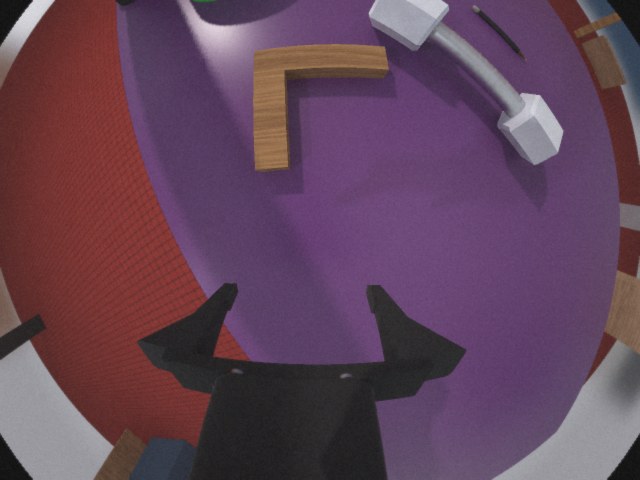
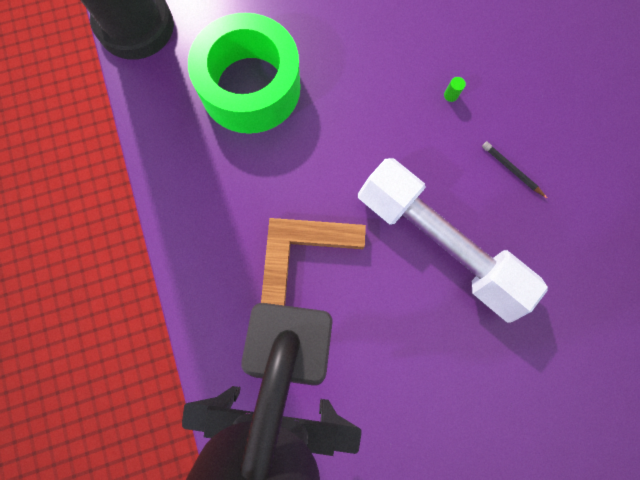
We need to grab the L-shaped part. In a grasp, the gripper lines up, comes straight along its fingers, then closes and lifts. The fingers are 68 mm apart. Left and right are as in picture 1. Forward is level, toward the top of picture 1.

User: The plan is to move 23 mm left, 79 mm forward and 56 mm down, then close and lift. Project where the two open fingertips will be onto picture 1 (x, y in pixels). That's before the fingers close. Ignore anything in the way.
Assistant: (228, 154) and (320, 151)

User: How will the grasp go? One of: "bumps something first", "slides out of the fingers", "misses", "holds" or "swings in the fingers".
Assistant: holds

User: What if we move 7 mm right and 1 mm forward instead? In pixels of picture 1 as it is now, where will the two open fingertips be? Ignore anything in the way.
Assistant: (250, 286) and (379, 286)

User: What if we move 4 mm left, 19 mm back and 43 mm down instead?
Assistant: (253, 288) and (347, 289)

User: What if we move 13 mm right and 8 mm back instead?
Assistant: (261, 302) and (388, 301)

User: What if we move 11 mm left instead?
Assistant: (219, 286) and (345, 289)
